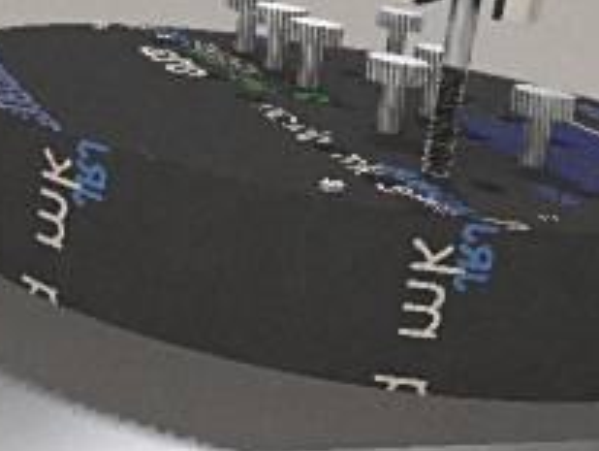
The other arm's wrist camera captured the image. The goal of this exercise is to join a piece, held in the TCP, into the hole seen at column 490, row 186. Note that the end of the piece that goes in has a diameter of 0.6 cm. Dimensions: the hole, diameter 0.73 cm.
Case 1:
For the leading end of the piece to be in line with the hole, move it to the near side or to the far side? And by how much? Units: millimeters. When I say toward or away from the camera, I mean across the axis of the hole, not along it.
Can't tell exactly from this view: probably between 8.0 mm to the near side and 4.0 mm to the far side. A closer look or another angle would help.
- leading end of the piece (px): [435, 173]
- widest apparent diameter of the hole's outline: 36 px
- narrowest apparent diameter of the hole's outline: 7 px
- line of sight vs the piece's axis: 78.8°
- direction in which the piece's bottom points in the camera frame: [-0.16, 0.95, 0.28]
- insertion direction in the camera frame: [-0.17, 0.94, 0.29]
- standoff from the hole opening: 0.2 mm
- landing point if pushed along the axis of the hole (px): [434, 174]
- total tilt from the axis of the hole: 0.6°
